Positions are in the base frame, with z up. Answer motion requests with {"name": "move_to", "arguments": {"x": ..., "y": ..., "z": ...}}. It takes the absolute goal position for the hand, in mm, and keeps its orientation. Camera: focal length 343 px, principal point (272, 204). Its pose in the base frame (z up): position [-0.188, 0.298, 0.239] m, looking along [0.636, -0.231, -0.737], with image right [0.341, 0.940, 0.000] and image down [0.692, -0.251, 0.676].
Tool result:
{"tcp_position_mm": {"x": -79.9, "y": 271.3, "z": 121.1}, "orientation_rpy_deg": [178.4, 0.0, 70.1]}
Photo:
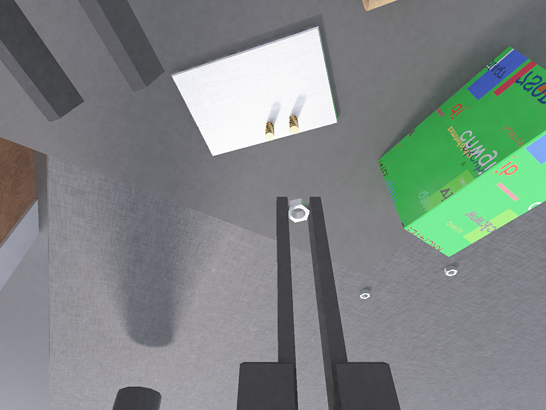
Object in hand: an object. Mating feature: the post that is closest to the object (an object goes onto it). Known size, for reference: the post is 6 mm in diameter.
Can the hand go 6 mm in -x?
{"name": "move_to", "arguments": {"x": -85.9, "y": 271.3, "z": 121.1}}
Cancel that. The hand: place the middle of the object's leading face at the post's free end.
{"name": "move_to", "arguments": {"x": -80.8, "y": 273.1, "z": 53.1}}
